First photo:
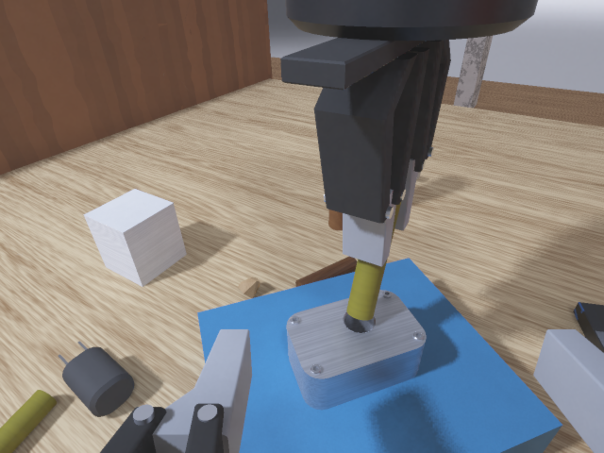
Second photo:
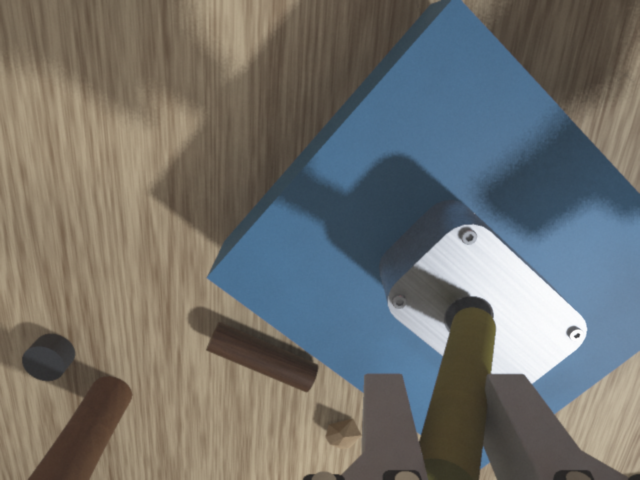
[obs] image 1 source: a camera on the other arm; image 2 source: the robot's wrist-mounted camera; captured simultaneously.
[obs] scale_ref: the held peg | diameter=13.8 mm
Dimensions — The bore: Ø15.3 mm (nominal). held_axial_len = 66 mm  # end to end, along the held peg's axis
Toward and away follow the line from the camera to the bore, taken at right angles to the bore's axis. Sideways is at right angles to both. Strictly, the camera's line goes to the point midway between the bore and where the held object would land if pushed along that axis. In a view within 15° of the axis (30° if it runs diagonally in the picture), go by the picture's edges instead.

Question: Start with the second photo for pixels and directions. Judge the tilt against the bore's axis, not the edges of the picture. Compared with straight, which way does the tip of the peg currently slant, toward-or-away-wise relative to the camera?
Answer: Away from the camera

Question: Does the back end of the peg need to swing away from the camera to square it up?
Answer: Yes

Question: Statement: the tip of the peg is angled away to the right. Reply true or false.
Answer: true
